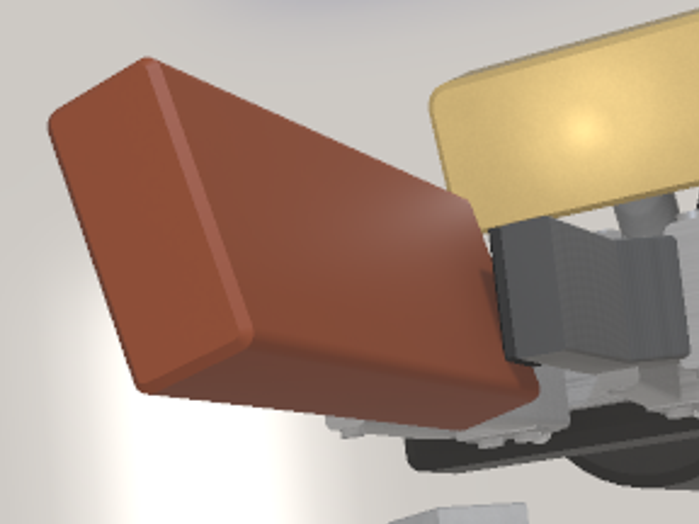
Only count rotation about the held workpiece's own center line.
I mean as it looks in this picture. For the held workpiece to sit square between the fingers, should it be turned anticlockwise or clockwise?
clockwise
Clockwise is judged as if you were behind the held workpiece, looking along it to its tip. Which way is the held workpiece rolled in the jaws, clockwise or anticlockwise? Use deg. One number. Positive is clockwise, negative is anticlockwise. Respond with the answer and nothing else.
13.5
